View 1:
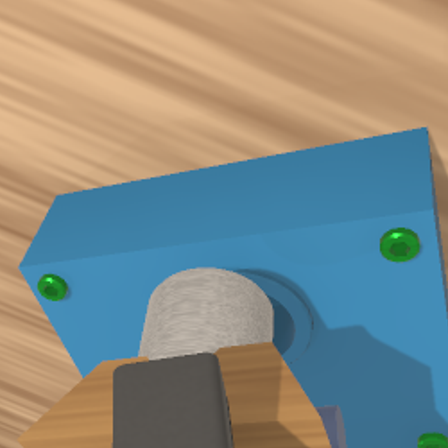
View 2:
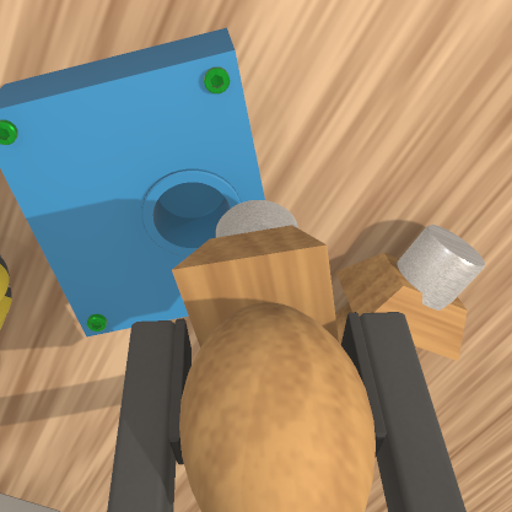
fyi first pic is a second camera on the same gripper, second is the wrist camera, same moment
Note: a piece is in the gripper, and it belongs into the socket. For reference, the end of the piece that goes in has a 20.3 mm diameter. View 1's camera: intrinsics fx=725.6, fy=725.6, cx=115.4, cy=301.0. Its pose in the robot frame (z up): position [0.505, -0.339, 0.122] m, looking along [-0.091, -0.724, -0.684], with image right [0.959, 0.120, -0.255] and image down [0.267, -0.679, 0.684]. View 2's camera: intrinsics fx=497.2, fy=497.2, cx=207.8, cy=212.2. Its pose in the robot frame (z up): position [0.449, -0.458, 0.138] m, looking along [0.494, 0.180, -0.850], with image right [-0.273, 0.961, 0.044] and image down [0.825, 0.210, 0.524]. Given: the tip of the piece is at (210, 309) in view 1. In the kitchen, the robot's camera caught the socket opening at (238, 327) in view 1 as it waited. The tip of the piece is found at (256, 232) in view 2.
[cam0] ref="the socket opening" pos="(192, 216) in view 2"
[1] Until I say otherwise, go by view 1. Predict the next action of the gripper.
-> Swing the piece's rear end 4.9 degrees left and 2.9 degrees closer to the camera, pivoting on its tip. Move the piece 5.4 mm right and 14.9 mm farther from the camera. Then guide it straight in.
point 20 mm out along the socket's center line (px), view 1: (222, 410)
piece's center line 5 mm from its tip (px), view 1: (207, 333)
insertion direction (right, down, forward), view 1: [0.26, -0.68, 0.68]
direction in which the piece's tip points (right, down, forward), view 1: [0.17, -0.73, 0.66]
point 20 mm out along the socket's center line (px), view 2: (193, 262)
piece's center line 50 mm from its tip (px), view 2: (274, 420)
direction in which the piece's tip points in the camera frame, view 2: [0.02, -0.59, 0.81]
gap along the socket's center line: 11.8 mm
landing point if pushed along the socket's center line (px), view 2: (251, 207)
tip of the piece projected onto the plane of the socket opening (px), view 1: (221, 263)
